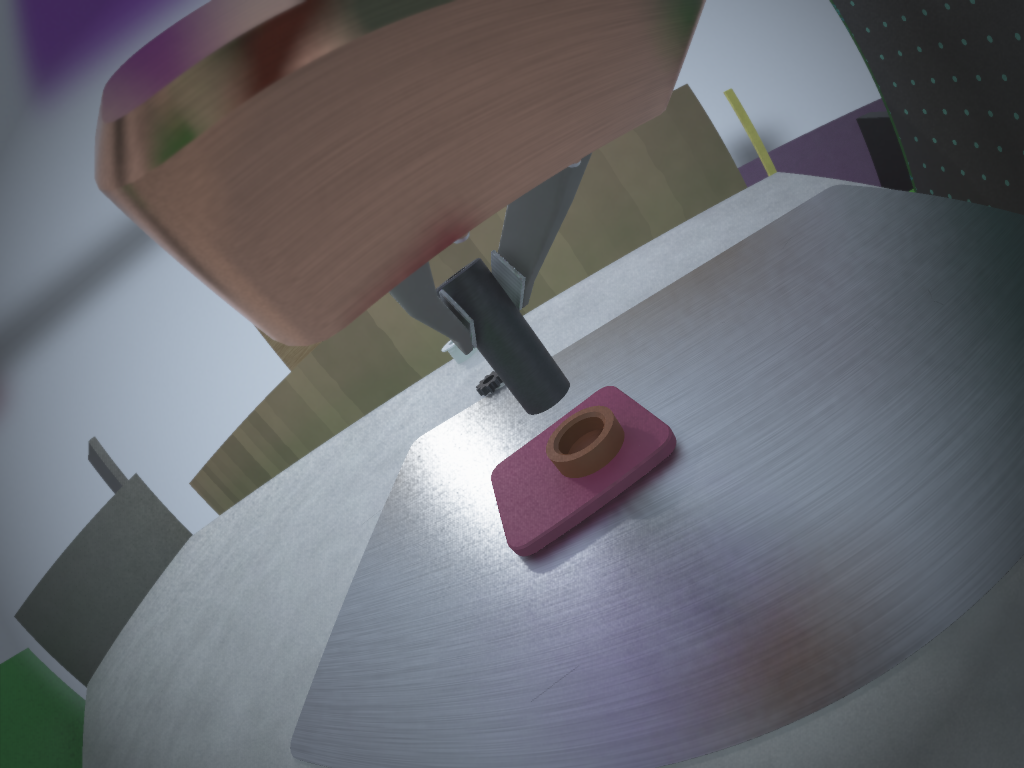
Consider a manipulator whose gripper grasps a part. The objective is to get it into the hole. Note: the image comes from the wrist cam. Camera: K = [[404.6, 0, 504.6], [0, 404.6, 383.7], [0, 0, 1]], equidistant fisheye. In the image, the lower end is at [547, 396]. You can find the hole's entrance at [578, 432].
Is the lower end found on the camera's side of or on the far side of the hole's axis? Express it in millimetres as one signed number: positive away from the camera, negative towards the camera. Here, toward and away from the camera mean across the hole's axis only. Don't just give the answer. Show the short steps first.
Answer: Lower end at [547, 396], hole at [578, 432]
Gap along the axis ≈ 22.2 mm
Pushed straight in, it lands at [572, 431]
Its miss has a component of 4.4 px away from the camera
Scale that way ≈ 1.08 px/mm
Offset = 4.4 / 1.08 = 4.1 mm
=> 4.1
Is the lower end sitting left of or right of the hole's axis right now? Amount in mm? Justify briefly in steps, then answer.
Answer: Lower end at [547, 396], hole at [578, 432]
Gap along the axis ≈ 22.2 mm
Pushed straight in, it lands at [572, 431]
Its miss has a component of 4.1 px left
Scale that way ≈ 2.16 px/mm
Offset = 4.1 / 2.16 = 1.9 mm
=> 1.9 mm left
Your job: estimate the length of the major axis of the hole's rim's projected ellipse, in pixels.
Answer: 53
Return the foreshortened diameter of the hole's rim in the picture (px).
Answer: 27
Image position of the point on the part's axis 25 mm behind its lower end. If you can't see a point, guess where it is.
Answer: [515, 353]
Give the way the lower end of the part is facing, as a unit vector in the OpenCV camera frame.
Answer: [0.58, 0.75, 0.32]
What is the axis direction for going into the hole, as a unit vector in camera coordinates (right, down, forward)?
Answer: [0.58, 0.75, 0.32]
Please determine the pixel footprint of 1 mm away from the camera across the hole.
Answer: 1.1
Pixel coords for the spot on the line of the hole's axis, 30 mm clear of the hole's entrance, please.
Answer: [543, 383]
